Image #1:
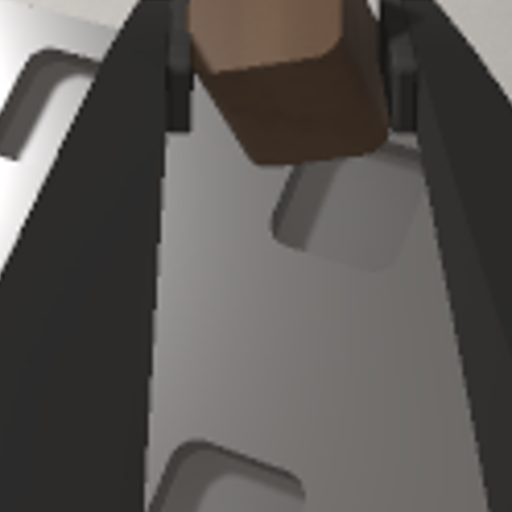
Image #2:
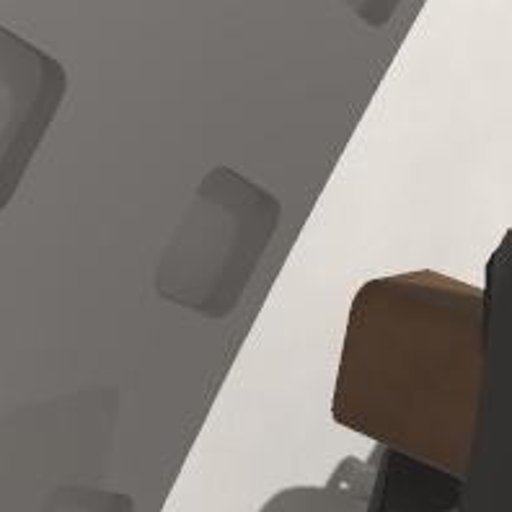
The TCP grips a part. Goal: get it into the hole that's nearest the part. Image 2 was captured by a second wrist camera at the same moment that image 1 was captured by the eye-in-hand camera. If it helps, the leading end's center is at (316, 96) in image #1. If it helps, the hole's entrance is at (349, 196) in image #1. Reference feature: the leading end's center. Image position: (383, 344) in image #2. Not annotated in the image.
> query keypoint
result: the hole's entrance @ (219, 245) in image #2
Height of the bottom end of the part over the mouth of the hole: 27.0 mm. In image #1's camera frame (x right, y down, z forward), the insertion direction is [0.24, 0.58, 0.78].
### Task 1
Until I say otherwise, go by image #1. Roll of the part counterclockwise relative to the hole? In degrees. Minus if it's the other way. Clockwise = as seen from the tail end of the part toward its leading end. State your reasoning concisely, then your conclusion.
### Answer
Across its leading end, its midline runs from (246, 107) to (389, 86)
Matched to the hole, that would run from (252, 81) to (384, 112)
So it's rolled about 23° counterclockwise
Final answer: +23
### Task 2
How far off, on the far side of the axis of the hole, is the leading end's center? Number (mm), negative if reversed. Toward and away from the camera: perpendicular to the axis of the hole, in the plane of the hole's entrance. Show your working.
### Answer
Image #1: leading end at (316, 96), hole at (349, 196)
Image #2: leading end at (383, 344), hole at (219, 245)
Let g be the gap along the axis, d the offset away from image #1's camera, and s the offset to the right in image #1
s ≈ 0.9 mm
In image #1 it looks 11.3 mm out along the axis: 0.45 g + 0.89 d = 11.3
In image #2 it looks 20.8 mm out along the axis: 0.78 g + 0.47 d + 0.42 s = 20.8
Solving: g = 26.7 mm, d = -0.8 mm
Final answer: -0.8
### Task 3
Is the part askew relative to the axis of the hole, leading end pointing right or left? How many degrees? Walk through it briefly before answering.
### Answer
Leading end at (316, 96)
10 mm back along its center line: (291, 49)
If it were straight, that would be at (298, 52)
The difference has a component of 5.2 px left
At about 9.42 px/mm, that's 5.2 / 9.42 = 0.6 mm
Its tail end leans asin(0.6 / 10) = 3° that way, so its leading end points right
Final answer: 3 degrees right
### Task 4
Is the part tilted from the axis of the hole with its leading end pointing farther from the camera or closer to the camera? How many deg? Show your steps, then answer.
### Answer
If it were straight, the part would be seen about 30° from end-on
It's seen about 34° from end-on
Its tail end leans 34 - 30 = 4° farther from the camera, so its leading end points closer to the camera
Final answer: 4 degrees closer
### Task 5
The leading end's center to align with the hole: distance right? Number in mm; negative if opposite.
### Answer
-0.9
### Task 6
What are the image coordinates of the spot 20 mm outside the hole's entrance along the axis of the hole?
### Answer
(318, 121)
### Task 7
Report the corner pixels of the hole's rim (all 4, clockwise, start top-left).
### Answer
(312, 119), (437, 154), (390, 279), (262, 238)
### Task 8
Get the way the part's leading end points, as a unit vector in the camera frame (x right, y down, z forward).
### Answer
[0.30, 0.60, 0.74]
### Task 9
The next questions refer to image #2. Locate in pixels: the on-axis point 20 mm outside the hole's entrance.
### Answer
(342, 309)
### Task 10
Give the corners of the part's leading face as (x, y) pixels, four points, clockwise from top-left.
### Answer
(354, 282), (438, 266), (409, 399), (326, 428)
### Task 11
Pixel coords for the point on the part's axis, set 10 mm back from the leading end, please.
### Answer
(460, 375)
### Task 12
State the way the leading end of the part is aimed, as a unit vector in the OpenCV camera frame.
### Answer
[-0.86, -0.33, 0.39]
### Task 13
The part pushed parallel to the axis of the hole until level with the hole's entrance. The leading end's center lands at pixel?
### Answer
(213, 254)
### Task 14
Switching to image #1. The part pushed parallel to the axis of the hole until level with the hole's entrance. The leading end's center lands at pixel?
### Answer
(359, 200)
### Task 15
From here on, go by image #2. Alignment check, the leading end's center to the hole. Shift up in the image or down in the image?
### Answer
Up
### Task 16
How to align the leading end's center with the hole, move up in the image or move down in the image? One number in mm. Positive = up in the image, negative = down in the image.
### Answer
+1.4
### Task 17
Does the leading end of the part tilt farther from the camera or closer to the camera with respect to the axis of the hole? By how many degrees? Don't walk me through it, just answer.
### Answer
0 degrees
